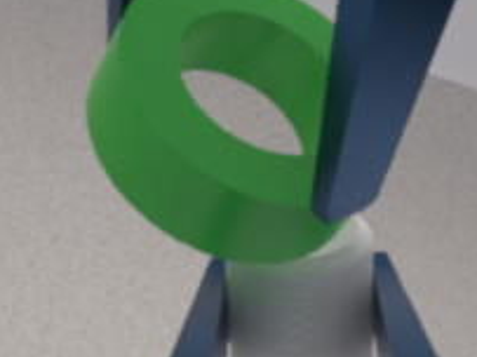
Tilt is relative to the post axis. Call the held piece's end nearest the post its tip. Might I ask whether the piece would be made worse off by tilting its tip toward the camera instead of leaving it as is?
No
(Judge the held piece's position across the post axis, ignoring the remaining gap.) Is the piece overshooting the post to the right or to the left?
left
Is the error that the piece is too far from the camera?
No
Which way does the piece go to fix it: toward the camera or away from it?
Away from the camera, 7 mm.
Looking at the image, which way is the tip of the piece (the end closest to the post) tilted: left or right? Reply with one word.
left
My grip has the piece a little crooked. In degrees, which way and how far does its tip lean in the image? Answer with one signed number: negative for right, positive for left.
27°
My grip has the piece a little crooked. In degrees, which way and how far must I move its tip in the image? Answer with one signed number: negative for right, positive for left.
-27°
